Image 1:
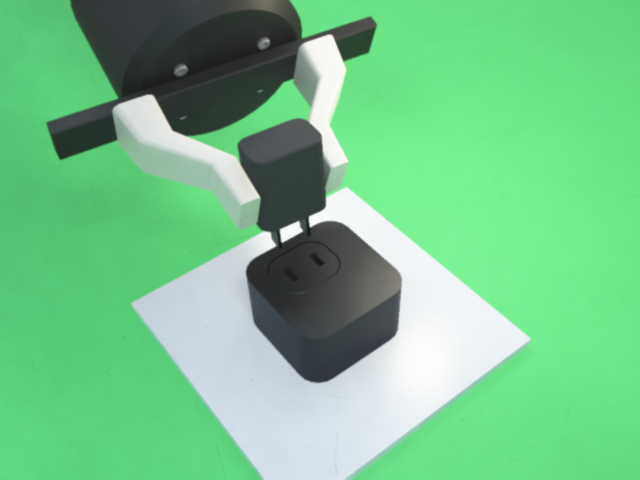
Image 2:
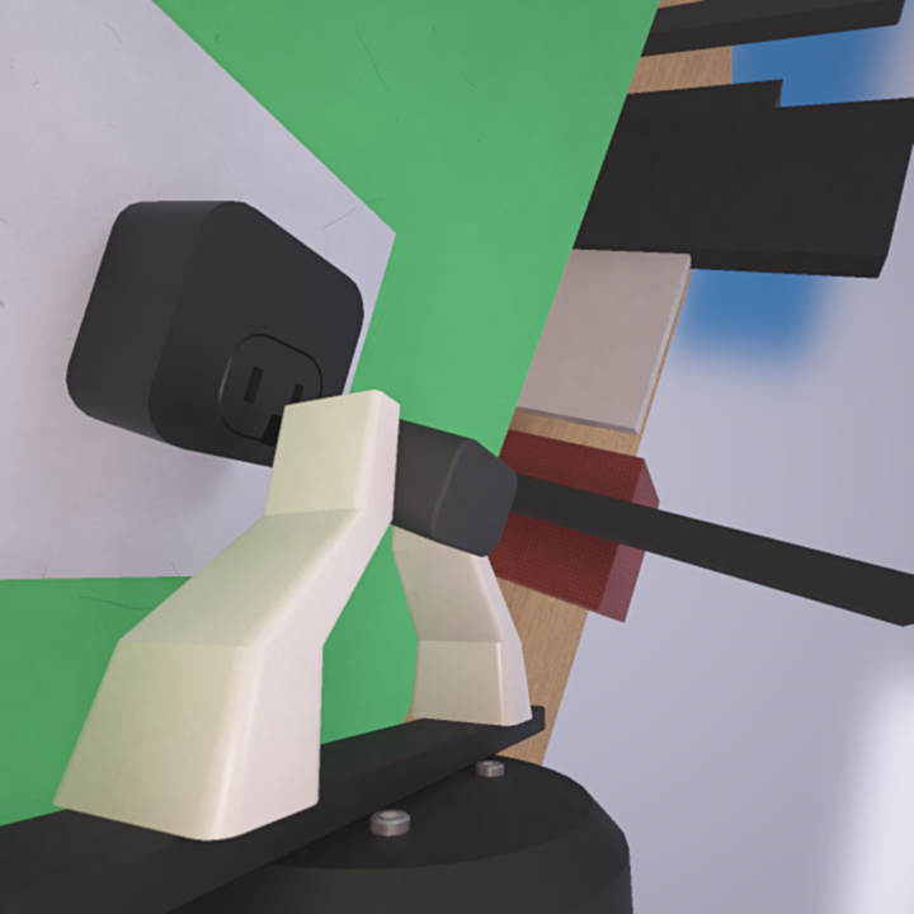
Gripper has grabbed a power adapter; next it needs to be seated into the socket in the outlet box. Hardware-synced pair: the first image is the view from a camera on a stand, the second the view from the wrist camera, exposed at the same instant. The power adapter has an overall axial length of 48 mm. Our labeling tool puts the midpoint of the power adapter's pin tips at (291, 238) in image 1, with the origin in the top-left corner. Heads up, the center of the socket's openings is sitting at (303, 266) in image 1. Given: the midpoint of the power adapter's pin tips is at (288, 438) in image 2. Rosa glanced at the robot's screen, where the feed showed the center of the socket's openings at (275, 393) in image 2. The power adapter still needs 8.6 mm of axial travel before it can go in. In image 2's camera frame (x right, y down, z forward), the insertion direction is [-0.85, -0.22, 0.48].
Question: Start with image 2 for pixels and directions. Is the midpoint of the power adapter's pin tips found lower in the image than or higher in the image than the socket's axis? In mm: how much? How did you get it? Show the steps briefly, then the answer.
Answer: Leading end at (288, 438), socket at (275, 393)
Gap along the axis ≈ 8.6 mm
Pushed straight in, it lands at (260, 430)
Its miss has a component of 40.1 px down in the image
Scale that way ≈ 4.52 px/mm
Offset = 40.1 / 4.52 = 8.9 mm
So: lower, 8.9 mm
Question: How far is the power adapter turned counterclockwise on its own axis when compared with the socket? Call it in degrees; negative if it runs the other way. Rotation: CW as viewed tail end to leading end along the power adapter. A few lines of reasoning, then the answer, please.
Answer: Across its leading end, its midline runs from (282, 452) to (294, 424)
Matched to the socket, that would run from (283, 452) to (292, 424)
So it's rolled about 7° clockwise
So: -7
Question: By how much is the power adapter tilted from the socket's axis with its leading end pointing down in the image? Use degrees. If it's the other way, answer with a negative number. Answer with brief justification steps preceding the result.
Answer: Leading end at (288, 438)
30 mm back along its center line: (400, 476)
If it were straight, that would be at (401, 470)
The difference has a component of 5.7 px down in the image
At about 5.35 px/mm, that's 5.7 / 5.35 = 1.1 mm
Its tail end leans asin(1.1 / 30) = 2° that way, so its leading end points up in the image
So: -2
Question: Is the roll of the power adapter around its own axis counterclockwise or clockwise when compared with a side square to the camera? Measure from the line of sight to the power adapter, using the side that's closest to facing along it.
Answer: clockwise
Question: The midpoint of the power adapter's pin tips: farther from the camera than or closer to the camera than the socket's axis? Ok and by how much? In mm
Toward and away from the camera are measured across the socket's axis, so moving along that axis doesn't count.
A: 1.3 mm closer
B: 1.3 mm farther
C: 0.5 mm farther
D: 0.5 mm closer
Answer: A
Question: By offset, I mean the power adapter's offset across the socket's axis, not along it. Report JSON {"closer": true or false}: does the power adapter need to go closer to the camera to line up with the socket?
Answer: {"closer": false}
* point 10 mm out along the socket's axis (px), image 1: (302, 249)
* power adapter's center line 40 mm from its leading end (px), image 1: (281, 156)
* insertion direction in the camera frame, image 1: [0.02, 0.69, 0.72]
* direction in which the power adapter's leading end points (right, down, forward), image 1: [0.05, 0.71, 0.70]
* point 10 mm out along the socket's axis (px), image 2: (307, 400)
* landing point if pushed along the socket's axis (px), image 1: (292, 252)
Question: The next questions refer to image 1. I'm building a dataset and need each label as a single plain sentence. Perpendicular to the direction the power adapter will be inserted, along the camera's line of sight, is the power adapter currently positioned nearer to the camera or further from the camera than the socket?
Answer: It is positioned further from the camera.
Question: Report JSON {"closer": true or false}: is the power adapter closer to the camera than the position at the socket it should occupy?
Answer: {"closer": false}
